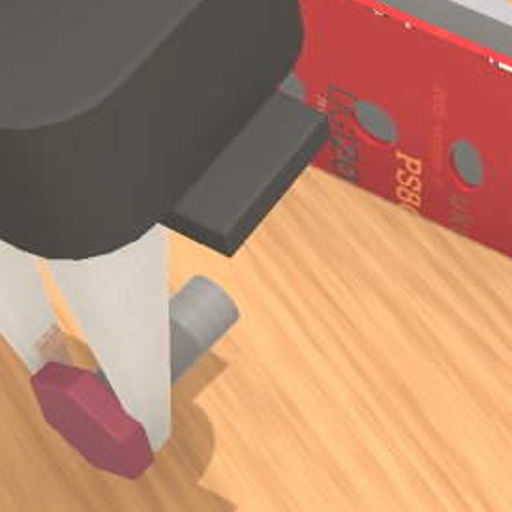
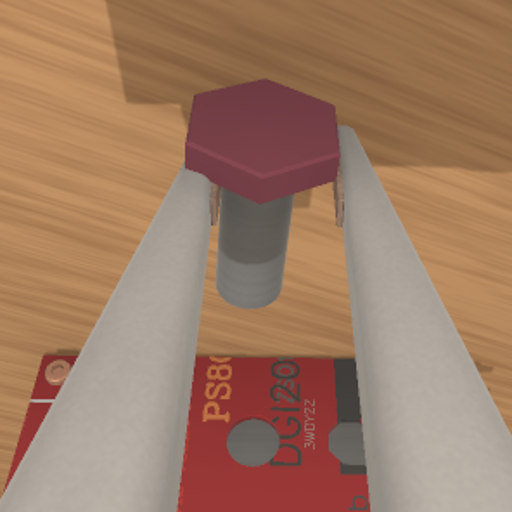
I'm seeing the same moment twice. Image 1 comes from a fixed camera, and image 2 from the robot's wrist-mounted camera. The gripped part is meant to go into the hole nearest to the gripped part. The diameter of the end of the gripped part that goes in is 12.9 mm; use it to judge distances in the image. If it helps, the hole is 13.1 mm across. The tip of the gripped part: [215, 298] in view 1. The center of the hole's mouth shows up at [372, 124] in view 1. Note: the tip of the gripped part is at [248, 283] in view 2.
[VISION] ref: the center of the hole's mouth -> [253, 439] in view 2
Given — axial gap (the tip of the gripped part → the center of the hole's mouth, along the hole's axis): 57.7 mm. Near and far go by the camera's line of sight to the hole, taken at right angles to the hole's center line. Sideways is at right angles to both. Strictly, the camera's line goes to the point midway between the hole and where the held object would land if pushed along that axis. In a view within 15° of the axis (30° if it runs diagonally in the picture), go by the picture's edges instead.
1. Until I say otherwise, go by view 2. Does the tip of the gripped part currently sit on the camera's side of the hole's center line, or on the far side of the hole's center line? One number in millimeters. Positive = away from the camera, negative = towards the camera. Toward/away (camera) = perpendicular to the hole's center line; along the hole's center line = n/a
2.1
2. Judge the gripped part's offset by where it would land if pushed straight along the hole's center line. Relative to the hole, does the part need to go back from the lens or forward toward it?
Forward toward the lens, 2.1 mm.
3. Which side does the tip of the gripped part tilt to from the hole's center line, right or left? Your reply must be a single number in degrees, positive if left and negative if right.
5
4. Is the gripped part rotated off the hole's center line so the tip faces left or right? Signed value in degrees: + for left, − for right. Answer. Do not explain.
5
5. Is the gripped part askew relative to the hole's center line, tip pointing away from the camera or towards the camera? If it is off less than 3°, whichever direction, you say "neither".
Towards
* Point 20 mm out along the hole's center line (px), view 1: [321, 178]
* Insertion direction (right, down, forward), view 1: [0.49, -0.61, 0.62]
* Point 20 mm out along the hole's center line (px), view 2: [251, 396]
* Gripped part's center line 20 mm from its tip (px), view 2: [256, 205]
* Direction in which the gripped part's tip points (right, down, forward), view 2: [-0.09, 0.80, 0.59]
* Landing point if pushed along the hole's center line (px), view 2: [253, 431]
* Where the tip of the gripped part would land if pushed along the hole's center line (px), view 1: [373, 131]
